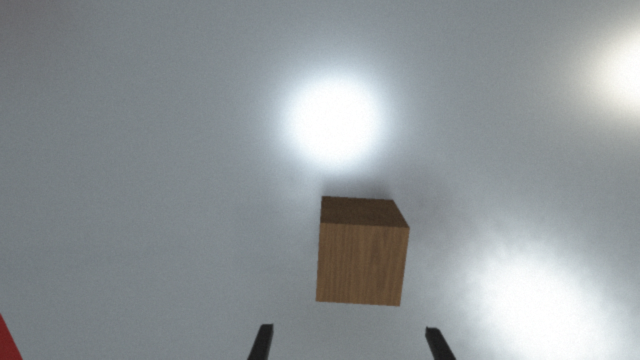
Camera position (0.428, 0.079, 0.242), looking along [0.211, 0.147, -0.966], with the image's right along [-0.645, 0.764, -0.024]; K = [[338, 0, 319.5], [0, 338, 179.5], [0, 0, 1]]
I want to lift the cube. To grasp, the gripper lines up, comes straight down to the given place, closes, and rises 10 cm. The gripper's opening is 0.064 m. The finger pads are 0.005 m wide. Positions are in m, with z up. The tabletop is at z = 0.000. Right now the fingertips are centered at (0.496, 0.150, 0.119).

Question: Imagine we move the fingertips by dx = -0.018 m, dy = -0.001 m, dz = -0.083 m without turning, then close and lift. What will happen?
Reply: It's held firmly, and lifts cleanly.

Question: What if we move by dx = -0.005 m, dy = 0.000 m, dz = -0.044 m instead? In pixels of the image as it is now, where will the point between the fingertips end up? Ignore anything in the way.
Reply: (350, 268)

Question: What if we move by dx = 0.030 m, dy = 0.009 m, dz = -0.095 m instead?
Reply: (322, 272)
